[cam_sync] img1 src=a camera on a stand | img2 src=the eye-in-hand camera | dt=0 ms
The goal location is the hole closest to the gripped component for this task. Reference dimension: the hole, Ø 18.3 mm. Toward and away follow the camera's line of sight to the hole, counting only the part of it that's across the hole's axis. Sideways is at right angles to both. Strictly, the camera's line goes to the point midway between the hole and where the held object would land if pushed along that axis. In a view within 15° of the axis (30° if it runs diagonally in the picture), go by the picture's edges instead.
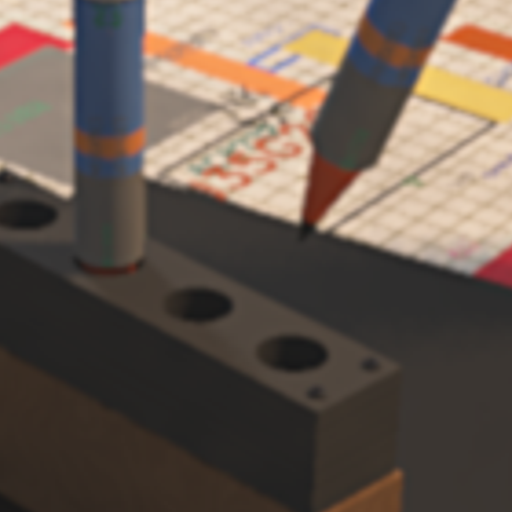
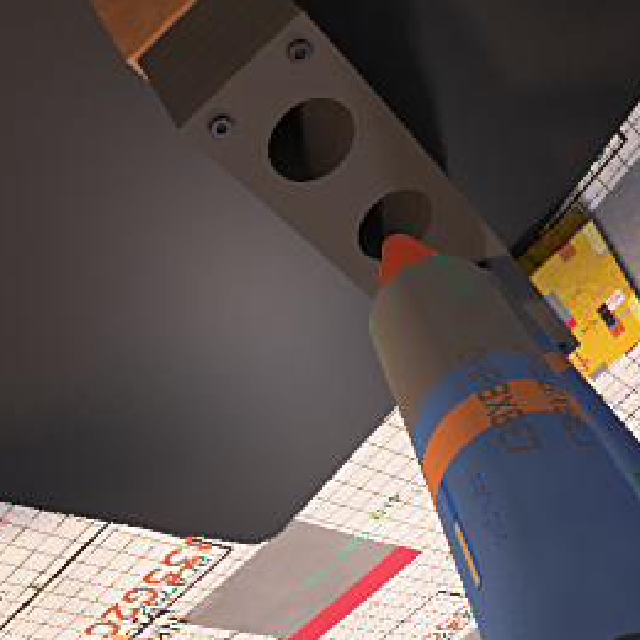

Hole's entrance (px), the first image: [292, 353]
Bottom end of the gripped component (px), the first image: [300, 238]
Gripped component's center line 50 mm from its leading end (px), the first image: [375, 78]
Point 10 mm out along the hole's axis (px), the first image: [293, 318]
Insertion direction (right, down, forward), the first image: [-0.05, 0.82, 0.57]
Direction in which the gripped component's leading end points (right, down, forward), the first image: [-0.35, 0.64, 0.69]
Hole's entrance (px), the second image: [312, 140]
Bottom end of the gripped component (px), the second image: [388, 231]
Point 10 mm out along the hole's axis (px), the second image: [334, 166]
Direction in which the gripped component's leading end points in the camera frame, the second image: [0.00, -0.34, 0.94]
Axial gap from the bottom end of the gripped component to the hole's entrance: 32.1 mm
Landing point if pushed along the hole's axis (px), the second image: [310, 138]
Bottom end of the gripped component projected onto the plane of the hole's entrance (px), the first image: [294, 354]

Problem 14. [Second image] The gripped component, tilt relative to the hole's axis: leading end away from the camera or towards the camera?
Away

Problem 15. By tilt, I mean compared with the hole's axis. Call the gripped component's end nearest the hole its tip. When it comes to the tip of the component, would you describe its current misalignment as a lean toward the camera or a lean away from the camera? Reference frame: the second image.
Away

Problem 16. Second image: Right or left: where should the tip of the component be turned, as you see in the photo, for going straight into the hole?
left

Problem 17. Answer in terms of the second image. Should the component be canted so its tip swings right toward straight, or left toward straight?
Left

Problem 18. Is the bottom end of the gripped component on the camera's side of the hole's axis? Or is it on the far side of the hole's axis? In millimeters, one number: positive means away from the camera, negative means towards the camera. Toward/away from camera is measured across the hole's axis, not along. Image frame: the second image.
-0.8

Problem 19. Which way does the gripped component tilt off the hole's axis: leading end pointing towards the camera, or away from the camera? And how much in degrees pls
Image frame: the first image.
Away, 12°

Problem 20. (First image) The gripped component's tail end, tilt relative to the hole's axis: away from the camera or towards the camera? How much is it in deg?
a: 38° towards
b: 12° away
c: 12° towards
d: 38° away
c
